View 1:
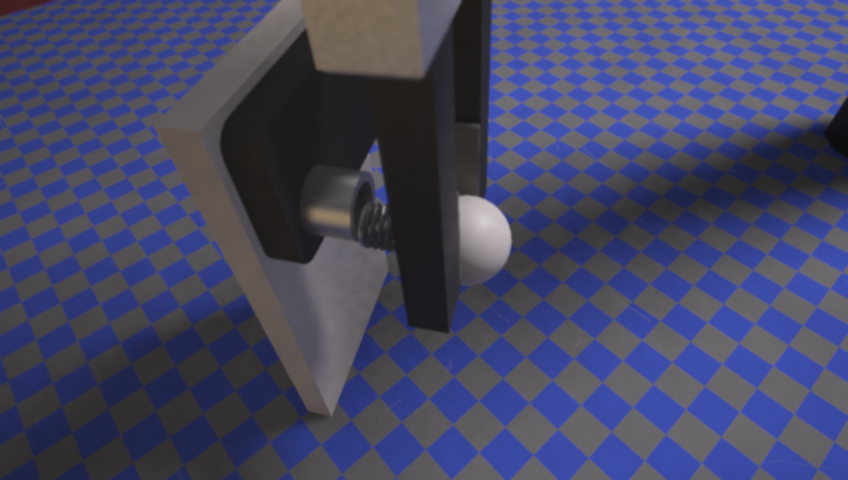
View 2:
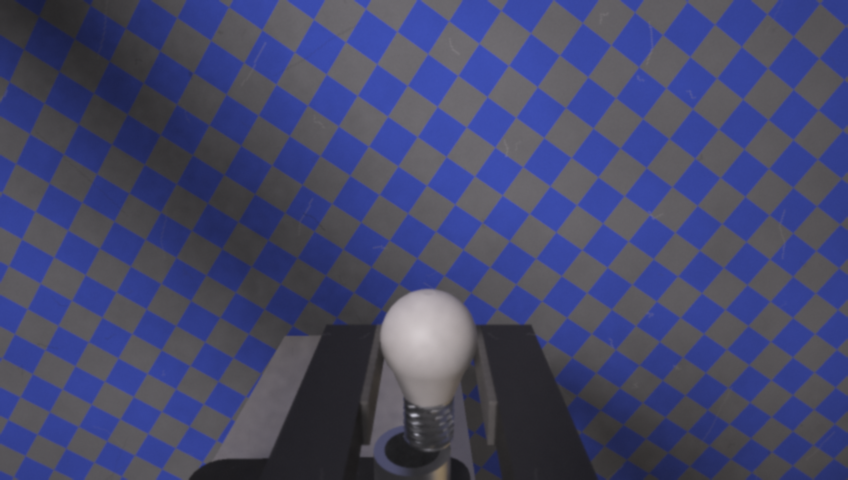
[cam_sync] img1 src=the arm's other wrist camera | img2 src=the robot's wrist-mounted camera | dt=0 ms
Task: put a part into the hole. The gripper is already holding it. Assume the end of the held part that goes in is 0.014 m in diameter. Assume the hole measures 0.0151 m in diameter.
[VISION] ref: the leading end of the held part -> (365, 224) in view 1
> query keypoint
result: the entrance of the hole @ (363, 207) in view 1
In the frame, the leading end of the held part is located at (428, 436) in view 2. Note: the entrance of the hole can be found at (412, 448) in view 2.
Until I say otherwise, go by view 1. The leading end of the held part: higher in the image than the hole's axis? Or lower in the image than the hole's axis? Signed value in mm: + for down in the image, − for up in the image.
5

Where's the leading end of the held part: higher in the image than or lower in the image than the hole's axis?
Lower

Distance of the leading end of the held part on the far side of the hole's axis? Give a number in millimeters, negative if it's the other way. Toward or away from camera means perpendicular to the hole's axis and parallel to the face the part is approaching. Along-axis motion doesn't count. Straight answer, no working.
-1

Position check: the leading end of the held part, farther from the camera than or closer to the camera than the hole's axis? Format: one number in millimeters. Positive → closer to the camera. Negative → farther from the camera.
1

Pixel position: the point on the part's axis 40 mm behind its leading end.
(502, 246)

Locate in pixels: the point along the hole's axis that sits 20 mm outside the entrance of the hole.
(429, 217)

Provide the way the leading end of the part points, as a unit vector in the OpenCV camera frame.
[-0.97, -0.16, 0.19]

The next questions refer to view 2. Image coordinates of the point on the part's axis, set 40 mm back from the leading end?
(428, 300)

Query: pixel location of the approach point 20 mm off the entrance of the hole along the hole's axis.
(411, 382)

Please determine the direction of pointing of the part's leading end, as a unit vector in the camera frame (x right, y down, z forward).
[0.00, 0.97, 0.26]

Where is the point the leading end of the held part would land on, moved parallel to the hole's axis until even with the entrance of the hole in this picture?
(428, 442)

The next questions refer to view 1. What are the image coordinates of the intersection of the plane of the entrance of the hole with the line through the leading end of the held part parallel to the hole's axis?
(359, 223)

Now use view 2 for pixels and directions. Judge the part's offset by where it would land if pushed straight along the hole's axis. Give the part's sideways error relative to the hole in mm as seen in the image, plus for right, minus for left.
+5 mm

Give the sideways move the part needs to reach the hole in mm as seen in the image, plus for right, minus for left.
-5 mm
